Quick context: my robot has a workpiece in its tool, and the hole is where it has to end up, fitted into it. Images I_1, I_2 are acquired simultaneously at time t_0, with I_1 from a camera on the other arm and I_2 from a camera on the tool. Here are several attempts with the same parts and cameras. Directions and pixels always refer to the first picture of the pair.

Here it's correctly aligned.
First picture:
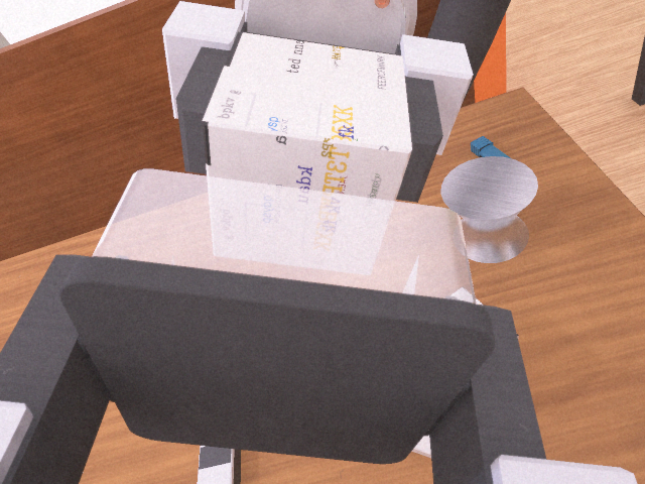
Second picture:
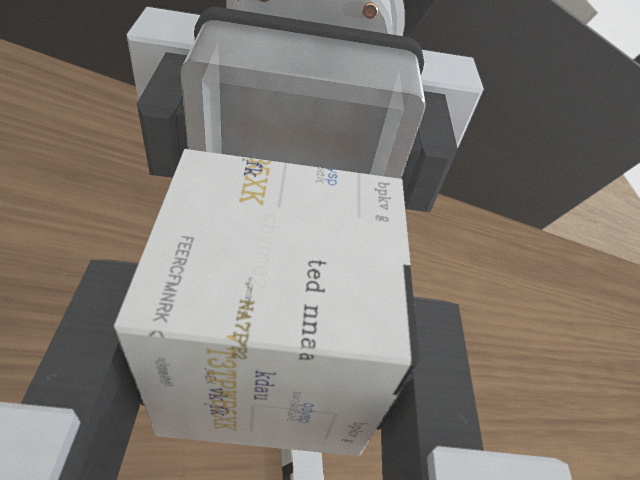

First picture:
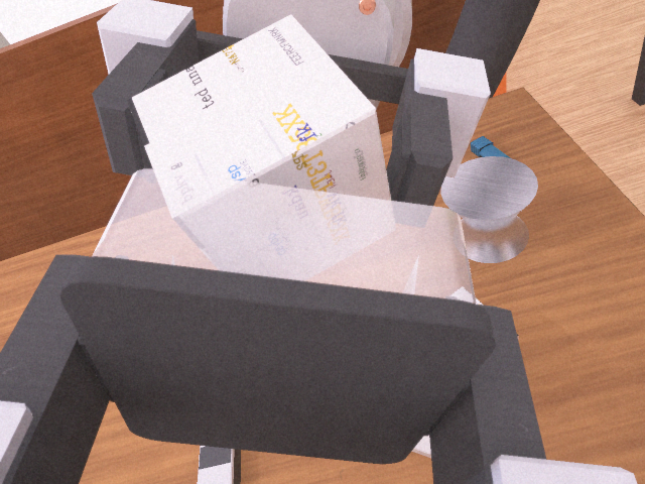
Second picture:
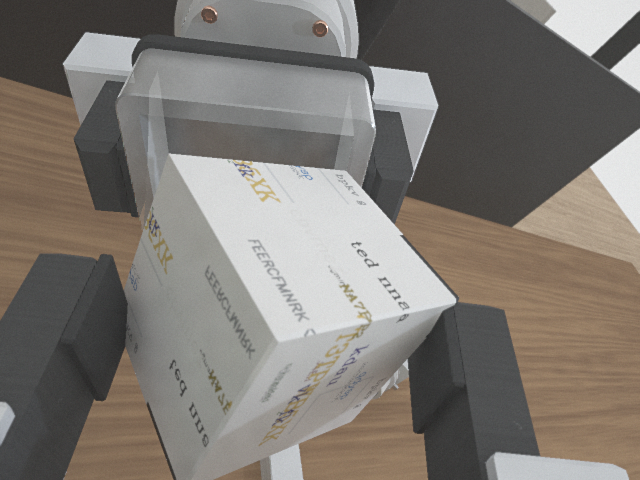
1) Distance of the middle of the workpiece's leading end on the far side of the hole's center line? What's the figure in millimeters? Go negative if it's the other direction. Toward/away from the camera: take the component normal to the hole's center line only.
-2.6
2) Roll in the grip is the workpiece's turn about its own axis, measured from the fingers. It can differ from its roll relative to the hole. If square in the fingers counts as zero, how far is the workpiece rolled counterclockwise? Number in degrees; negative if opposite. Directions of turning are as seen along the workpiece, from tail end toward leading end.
-22
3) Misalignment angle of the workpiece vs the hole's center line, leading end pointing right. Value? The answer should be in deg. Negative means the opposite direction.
30
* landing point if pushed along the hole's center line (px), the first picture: [299, 280]

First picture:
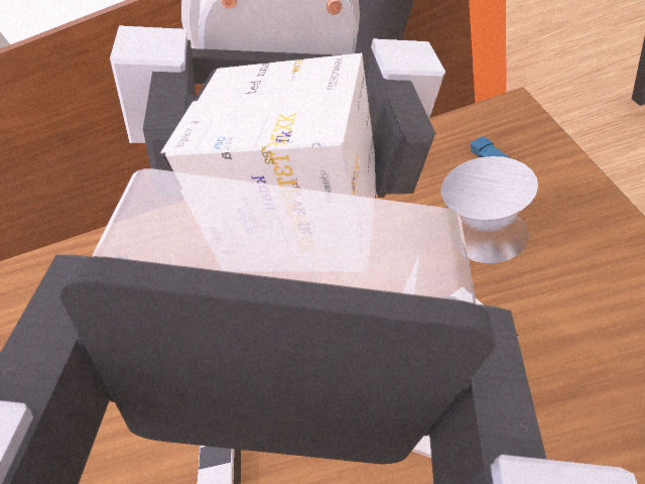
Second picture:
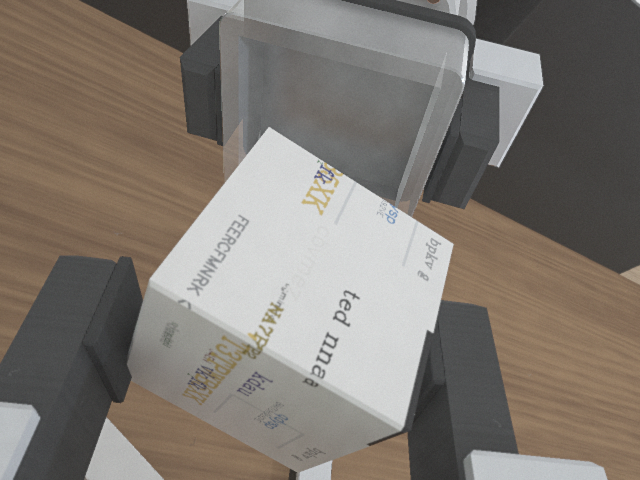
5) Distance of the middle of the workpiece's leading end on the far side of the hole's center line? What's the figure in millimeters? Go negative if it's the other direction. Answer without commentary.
7.6
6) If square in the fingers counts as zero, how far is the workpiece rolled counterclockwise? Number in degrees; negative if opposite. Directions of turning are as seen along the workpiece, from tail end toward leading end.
-18
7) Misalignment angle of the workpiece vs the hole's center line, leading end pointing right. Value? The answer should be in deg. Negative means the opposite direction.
-5
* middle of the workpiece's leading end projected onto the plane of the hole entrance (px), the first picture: [256, 302]

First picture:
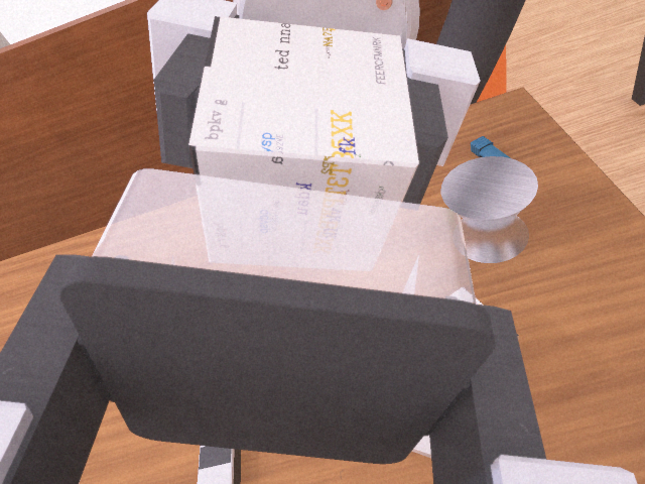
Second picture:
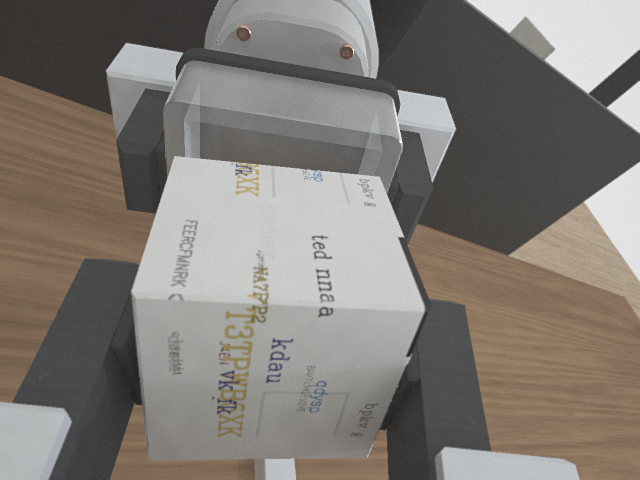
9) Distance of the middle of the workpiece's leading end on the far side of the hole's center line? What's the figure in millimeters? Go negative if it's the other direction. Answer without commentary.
-2.7
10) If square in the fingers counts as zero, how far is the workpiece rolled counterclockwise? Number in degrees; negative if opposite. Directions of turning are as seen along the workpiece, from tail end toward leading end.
-1
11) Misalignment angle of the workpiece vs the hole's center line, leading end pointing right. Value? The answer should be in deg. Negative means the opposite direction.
5
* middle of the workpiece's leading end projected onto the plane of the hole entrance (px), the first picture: [290, 279]
